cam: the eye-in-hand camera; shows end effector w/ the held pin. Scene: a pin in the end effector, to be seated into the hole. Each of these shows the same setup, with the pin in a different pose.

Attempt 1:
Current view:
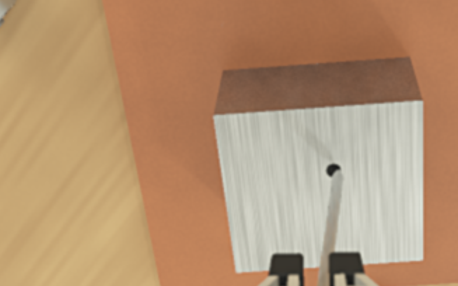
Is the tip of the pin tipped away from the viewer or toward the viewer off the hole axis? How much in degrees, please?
away, 0.5°

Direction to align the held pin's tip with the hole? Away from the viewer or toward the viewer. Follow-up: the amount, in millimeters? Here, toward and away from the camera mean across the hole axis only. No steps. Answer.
away, 1 mm

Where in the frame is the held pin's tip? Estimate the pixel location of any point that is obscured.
[338, 170]

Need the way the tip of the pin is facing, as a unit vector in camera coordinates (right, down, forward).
[0.07, -0.58, 0.81]

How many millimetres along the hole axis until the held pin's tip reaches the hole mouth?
2 mm

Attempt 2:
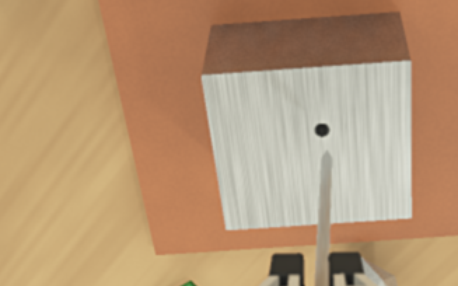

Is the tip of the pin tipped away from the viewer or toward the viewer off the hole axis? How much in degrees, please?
toward, 0.4°

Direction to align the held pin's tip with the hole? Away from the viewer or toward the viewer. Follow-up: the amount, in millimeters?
toward, 1 mm

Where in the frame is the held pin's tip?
[327, 150]

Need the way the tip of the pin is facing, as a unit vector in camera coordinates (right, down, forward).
[0.03, -0.65, 0.76]

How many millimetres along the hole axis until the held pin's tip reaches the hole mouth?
8 mm
